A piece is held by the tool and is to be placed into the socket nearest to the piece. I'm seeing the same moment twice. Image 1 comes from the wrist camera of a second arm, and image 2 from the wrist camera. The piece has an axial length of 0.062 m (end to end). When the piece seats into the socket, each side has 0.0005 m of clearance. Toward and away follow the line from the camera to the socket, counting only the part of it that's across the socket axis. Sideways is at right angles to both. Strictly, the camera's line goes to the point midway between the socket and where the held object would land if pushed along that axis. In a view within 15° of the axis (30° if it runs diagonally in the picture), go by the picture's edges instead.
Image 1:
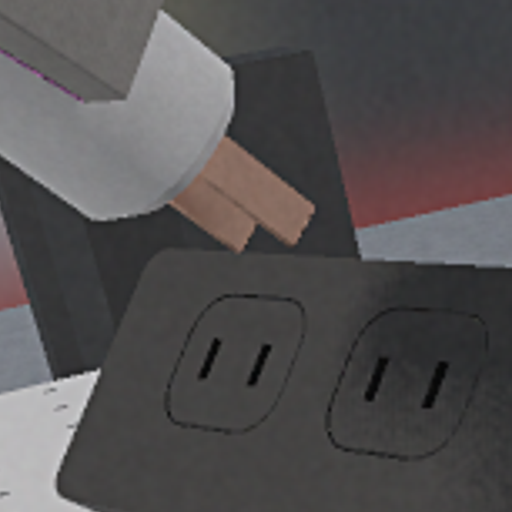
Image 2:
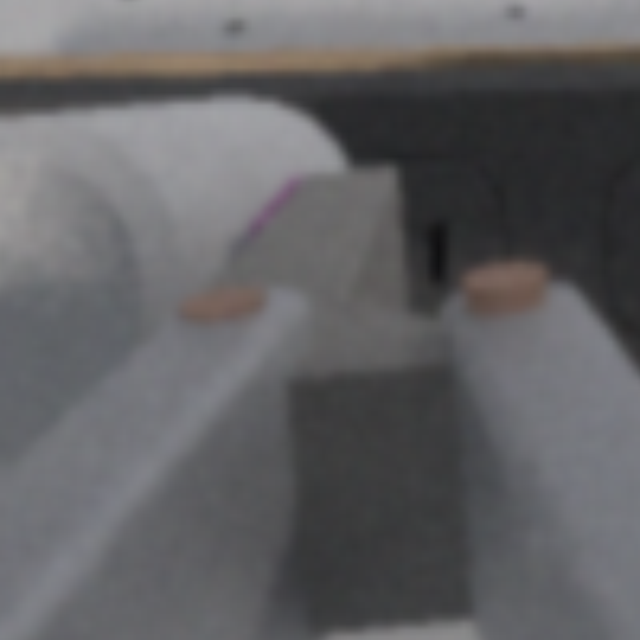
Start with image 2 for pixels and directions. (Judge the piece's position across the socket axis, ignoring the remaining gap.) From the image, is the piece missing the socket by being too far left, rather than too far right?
Yes

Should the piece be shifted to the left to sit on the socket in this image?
No

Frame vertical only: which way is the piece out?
Toward the top

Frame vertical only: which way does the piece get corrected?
Toward the bottom

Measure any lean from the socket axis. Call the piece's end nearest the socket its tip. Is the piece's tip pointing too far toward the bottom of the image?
Yes

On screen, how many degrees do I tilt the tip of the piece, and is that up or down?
7°, up

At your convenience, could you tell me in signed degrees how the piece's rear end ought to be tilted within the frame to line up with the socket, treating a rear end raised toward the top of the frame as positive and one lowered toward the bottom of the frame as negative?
-7°

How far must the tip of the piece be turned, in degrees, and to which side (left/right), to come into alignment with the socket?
6 degrees, left

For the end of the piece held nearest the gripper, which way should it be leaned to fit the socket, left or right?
right
